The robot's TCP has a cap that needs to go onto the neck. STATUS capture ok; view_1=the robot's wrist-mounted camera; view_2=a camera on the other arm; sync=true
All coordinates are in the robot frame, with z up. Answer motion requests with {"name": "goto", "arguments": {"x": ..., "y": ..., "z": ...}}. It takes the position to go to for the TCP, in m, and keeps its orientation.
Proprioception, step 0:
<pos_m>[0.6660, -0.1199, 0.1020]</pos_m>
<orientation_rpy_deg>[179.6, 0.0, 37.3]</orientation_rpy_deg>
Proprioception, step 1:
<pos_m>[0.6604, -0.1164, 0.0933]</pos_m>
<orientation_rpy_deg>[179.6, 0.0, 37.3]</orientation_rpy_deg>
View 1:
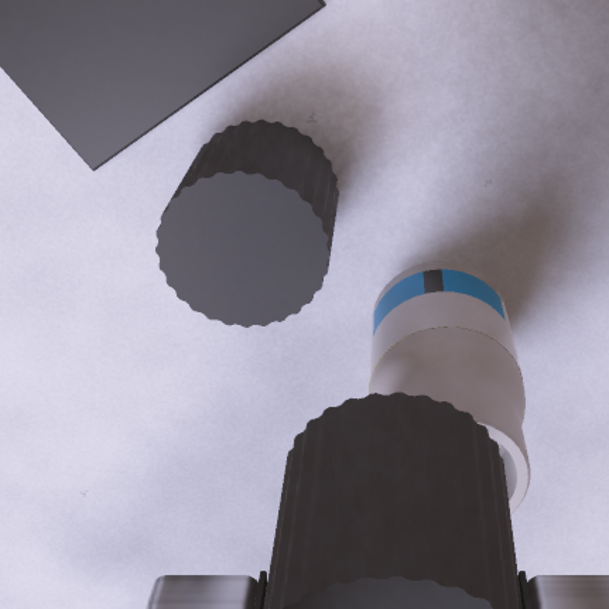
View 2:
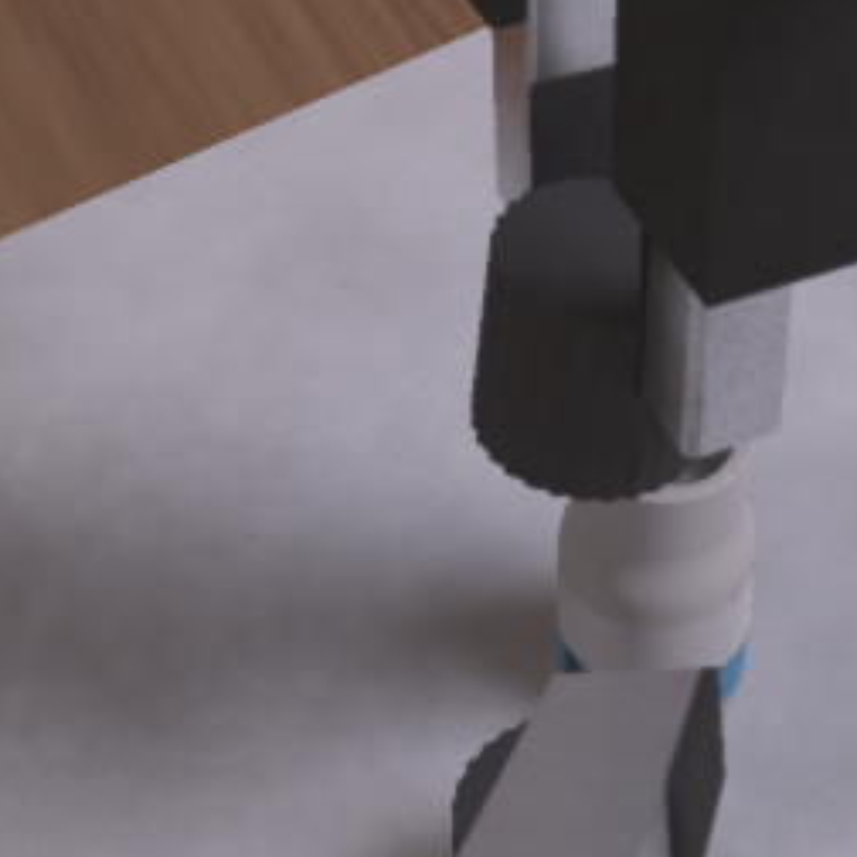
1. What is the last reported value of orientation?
[179.6, 0.0, 37.3]
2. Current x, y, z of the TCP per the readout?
[0.6604, -0.1164, 0.0933]
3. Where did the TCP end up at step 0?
[0.6660, -0.1199, 0.1020]
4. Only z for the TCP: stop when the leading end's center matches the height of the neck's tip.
{"name": "goto", "arguments": {"x": 0.6604, "y": -0.1164, "z": 0.0740}}
